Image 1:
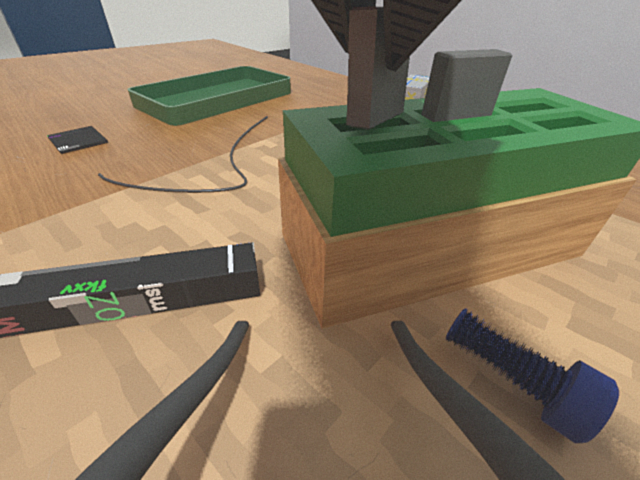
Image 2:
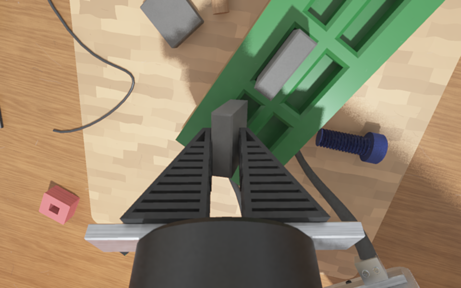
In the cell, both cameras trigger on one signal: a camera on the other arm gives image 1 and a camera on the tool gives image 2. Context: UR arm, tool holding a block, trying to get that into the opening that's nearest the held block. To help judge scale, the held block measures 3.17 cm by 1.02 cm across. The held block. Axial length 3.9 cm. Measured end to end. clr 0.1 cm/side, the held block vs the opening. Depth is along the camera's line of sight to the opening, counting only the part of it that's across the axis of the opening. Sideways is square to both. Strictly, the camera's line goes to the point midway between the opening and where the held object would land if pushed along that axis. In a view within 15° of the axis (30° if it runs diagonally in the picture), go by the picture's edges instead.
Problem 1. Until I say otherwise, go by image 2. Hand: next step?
Tilt the block's back end 6 degrees to the right, pivoting on its leading end. Roll it 35 degrees clockwise, as seen from its back end. Shift the block 2.6 mm to the left and 1.3 mm nearer to the camera. Then slide it straight in.

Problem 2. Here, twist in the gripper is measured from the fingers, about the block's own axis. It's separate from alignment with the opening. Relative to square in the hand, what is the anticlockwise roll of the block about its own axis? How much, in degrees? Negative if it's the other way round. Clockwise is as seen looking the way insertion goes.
-1
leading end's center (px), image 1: [376, 120]
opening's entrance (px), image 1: [374, 120]
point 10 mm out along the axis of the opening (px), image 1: [377, 96]
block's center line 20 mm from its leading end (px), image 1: [380, 66]
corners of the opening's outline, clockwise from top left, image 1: [332, 119], [401, 112], [415, 122], [343, 130]
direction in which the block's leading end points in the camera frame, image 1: [0.02, 0.83, 0.55]
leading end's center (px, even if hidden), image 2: [238, 126]
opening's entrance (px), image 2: [235, 121]
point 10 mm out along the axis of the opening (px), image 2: [233, 127]
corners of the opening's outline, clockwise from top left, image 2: [244, 93], [260, 106], [227, 147], [212, 136]
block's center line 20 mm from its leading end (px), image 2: [230, 135]
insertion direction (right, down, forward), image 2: [0.15, -0.39, 0.91]
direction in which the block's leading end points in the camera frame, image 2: [0.24, -0.32, 0.92]
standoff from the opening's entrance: 1.4 mm
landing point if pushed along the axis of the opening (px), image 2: [238, 125]
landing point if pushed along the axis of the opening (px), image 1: [376, 123]
